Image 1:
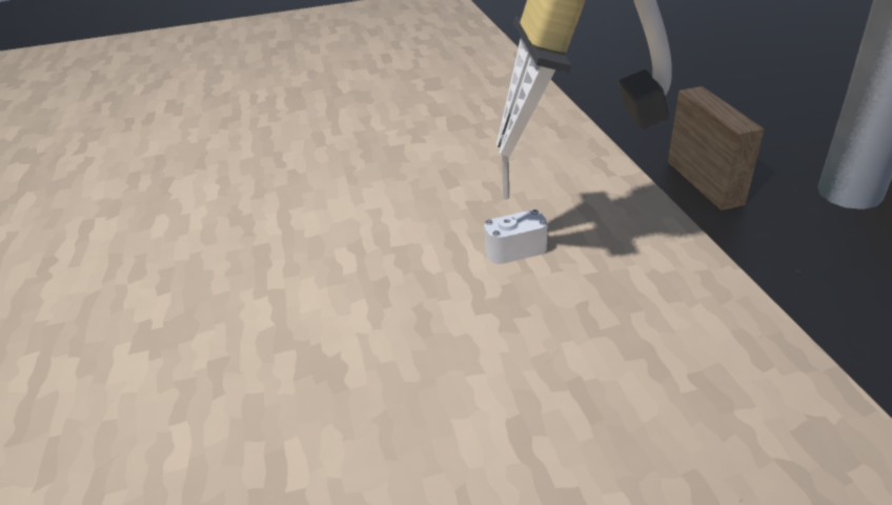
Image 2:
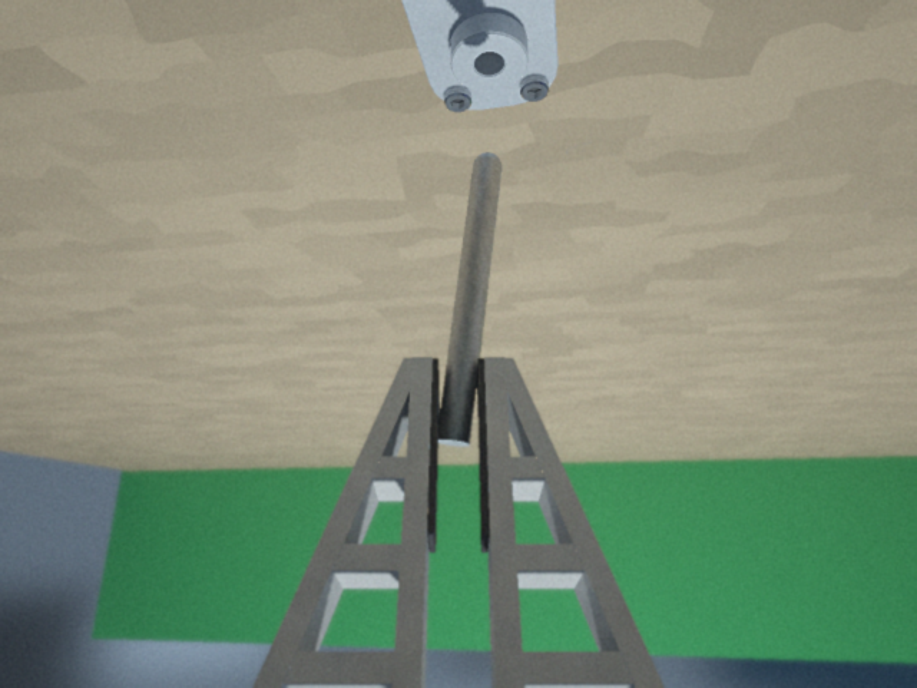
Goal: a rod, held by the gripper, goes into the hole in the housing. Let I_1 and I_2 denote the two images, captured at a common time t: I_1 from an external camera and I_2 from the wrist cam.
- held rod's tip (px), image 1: (506, 199)
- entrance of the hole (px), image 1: (507, 220)
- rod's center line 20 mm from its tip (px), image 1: (505, 177)
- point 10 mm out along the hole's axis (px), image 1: (507, 211)
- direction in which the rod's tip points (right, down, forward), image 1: [0.07, 0.86, 0.50]
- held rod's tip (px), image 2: (488, 155)
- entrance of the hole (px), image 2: (489, 64)
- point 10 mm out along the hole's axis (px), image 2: (490, 105)
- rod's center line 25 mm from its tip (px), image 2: (474, 272)
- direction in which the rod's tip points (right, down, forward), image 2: [0.12, -0.94, 0.32]
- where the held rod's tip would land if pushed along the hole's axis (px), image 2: (487, 66)
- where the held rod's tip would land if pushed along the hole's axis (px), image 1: (506, 220)
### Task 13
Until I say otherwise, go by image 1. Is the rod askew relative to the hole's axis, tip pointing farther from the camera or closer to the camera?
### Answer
closer
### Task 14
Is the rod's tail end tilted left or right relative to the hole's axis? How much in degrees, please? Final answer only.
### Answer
1° left
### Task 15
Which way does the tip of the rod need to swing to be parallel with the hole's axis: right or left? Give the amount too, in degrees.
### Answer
1° left
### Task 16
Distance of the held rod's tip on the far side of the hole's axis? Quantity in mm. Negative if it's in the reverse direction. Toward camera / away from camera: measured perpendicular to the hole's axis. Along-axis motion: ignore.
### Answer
0
